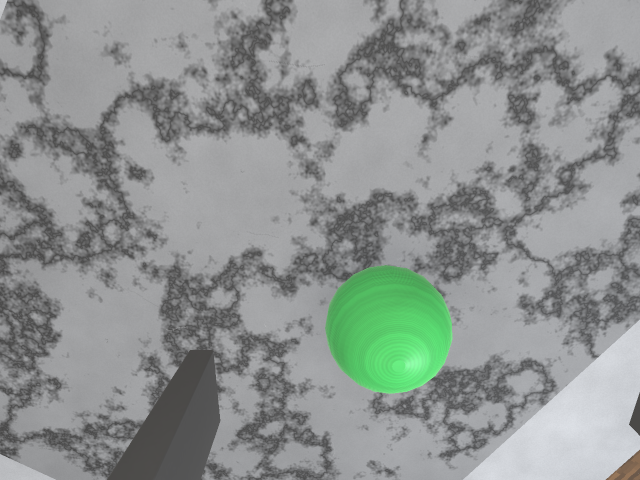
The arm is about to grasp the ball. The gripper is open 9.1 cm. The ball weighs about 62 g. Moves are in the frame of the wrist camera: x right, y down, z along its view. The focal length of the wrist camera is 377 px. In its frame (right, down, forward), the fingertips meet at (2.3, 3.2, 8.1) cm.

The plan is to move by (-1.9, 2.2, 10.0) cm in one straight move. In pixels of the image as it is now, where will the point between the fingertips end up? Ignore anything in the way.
(329, 352)

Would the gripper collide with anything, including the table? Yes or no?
Yes

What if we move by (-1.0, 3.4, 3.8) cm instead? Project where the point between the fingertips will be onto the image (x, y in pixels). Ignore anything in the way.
(361, 448)

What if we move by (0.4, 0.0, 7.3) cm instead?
(386, 318)

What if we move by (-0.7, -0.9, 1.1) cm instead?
(387, 335)

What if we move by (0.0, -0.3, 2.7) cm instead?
(401, 340)

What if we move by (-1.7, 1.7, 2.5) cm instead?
(341, 414)

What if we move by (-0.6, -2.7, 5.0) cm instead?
(370, 254)
